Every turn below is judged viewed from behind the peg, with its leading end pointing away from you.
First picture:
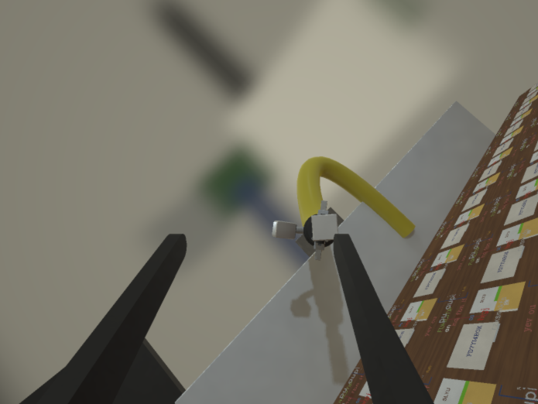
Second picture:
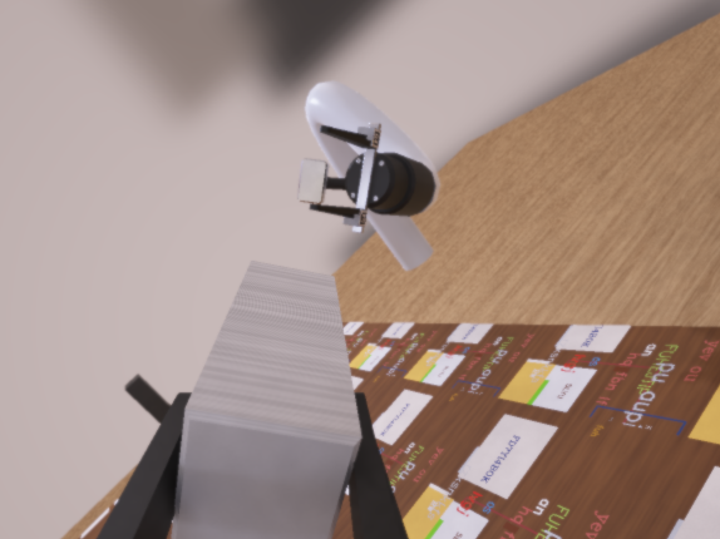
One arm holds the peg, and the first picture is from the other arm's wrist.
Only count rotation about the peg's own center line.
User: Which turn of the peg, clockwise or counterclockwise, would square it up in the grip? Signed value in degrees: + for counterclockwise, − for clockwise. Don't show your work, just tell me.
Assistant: 11
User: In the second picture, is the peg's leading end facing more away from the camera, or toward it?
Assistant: Away
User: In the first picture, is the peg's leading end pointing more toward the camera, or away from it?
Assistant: Toward
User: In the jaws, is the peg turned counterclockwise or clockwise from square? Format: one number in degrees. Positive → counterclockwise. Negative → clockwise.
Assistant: -11
